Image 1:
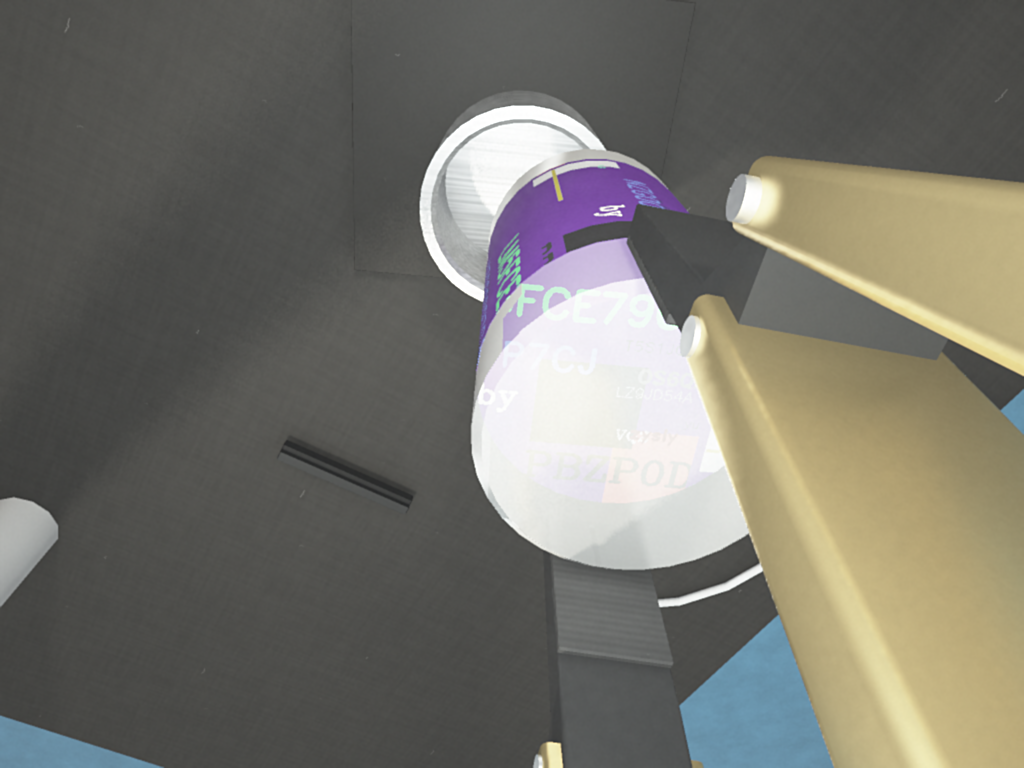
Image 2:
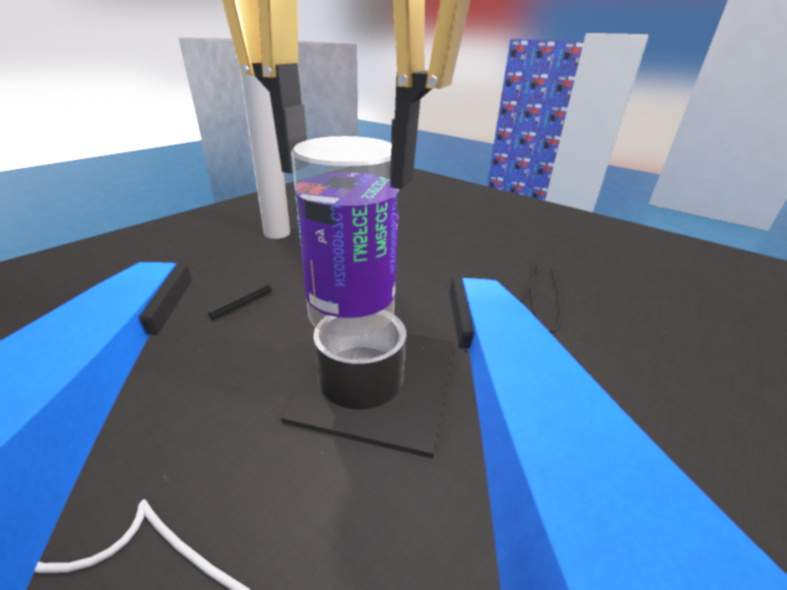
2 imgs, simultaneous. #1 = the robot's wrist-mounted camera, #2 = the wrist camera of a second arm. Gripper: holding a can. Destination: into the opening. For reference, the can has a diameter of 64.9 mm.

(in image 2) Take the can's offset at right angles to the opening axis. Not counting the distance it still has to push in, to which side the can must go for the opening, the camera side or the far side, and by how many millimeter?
To the far side, 20 mm.

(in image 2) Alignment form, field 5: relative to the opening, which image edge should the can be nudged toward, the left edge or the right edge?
Right edge
